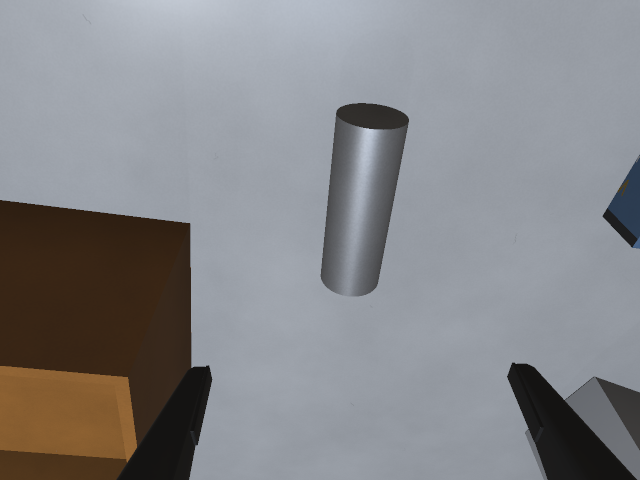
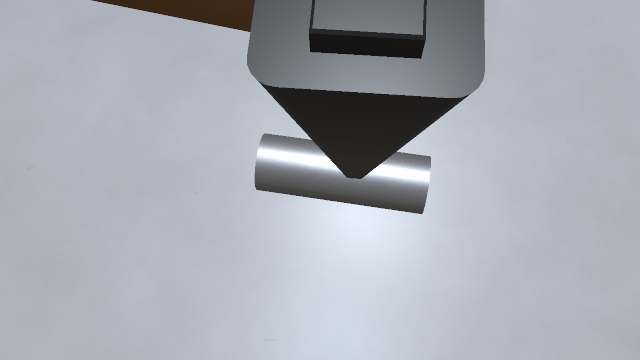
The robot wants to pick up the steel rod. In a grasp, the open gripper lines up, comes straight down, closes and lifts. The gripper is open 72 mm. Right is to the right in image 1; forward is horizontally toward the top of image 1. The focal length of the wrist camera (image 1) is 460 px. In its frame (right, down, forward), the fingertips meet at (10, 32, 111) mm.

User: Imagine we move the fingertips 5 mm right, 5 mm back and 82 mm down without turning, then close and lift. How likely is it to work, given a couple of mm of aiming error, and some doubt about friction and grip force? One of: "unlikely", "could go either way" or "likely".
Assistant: could go either way
